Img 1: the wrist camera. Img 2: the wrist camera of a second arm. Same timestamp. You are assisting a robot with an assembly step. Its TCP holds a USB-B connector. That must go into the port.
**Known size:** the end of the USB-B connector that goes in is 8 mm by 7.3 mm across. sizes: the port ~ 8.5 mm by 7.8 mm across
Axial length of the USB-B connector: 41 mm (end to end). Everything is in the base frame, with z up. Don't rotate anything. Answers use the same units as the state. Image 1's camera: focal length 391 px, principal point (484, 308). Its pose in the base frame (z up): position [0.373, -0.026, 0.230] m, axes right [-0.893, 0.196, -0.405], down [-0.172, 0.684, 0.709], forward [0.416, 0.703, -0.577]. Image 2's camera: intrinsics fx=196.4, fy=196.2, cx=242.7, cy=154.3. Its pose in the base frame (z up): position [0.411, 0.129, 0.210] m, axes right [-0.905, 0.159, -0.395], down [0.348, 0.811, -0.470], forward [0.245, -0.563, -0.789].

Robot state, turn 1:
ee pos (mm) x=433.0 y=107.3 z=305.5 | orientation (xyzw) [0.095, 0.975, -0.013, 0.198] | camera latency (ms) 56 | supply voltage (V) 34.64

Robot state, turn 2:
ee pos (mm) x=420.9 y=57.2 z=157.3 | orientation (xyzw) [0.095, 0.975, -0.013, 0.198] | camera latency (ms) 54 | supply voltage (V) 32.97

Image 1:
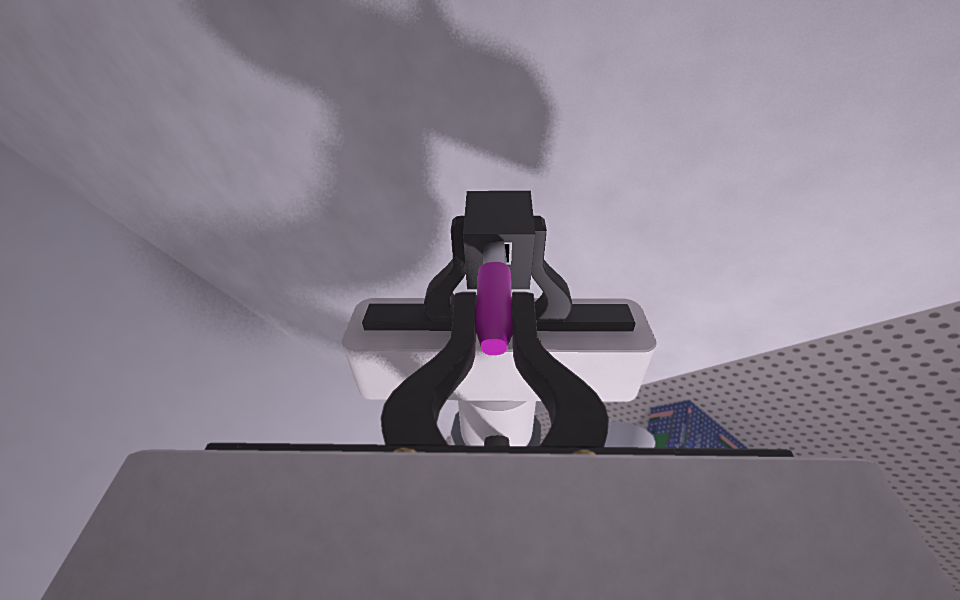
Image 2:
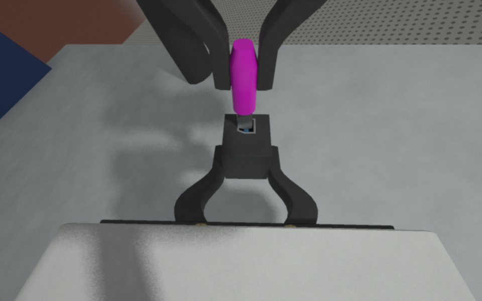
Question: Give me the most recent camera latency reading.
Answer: 54 ms
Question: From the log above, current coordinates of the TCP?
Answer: x=420.9 y=57.2 z=157.3
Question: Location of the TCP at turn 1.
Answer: x=433.0 y=107.3 z=305.5
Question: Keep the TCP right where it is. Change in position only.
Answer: x=0.0 y=0.0 z=0.0
